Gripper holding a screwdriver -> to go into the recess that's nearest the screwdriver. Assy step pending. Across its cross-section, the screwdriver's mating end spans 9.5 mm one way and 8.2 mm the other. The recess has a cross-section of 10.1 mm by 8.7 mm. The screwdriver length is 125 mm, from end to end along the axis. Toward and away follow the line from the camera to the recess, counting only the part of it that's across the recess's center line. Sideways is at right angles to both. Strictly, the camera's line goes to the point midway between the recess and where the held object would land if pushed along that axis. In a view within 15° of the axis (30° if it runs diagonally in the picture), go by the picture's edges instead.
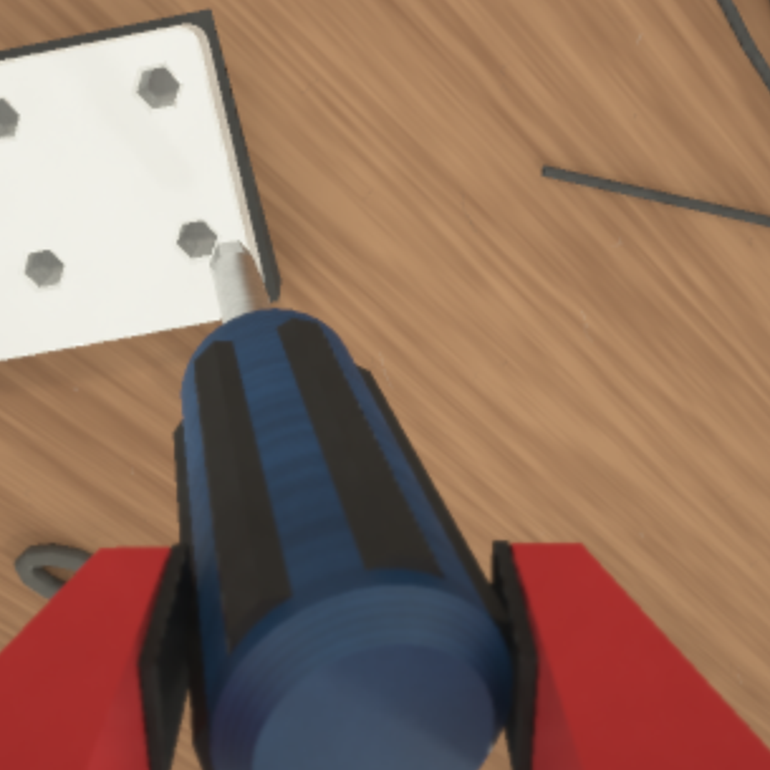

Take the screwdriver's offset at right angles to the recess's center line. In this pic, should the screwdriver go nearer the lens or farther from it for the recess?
Farther

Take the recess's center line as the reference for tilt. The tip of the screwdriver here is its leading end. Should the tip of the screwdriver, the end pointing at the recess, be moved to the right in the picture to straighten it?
Yes

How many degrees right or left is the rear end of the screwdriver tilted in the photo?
12° right.

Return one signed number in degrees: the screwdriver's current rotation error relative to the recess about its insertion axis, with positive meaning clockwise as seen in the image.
6
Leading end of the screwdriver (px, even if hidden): [230, 258]
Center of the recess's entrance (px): [196, 241]
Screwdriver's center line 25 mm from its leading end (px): [243, 300]
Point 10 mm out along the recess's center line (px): [188, 254]
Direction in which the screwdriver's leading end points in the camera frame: [-0.23, -0.27, 0.94]
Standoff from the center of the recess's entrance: 13 mm
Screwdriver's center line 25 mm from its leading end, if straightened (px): [213, 300]
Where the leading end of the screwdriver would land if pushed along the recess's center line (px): [238, 240]
